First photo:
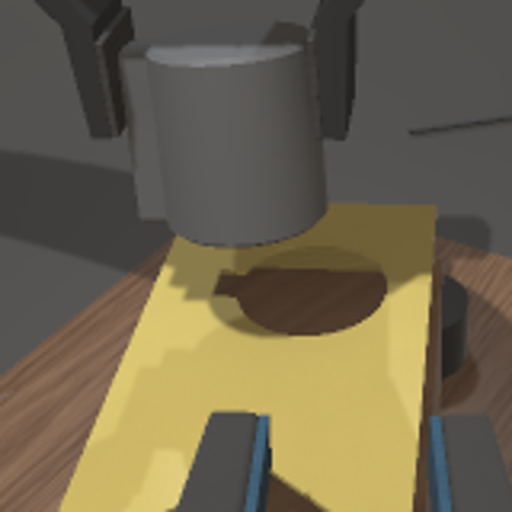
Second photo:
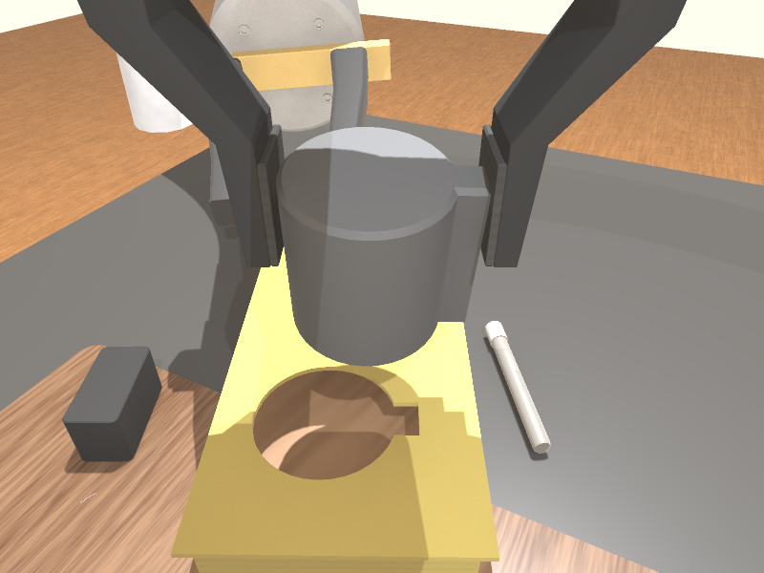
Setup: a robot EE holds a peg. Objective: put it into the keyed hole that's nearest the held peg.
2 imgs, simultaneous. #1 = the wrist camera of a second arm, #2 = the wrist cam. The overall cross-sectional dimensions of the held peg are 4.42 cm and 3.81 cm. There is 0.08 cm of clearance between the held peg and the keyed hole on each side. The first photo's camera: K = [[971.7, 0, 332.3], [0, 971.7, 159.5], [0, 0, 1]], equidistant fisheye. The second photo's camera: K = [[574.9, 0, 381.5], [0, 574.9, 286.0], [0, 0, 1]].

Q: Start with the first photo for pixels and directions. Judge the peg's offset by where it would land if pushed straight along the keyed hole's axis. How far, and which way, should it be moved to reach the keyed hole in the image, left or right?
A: 13.9 mm right

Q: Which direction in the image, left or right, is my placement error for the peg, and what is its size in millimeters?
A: Left, 13.9 mm

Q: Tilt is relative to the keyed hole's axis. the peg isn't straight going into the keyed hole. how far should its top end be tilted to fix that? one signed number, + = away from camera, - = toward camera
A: -11°

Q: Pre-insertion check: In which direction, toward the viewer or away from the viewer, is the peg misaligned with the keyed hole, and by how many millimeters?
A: Toward the viewer, 8.3 mm

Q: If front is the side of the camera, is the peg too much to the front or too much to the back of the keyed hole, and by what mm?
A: Too much to the front, 8.3 mm.
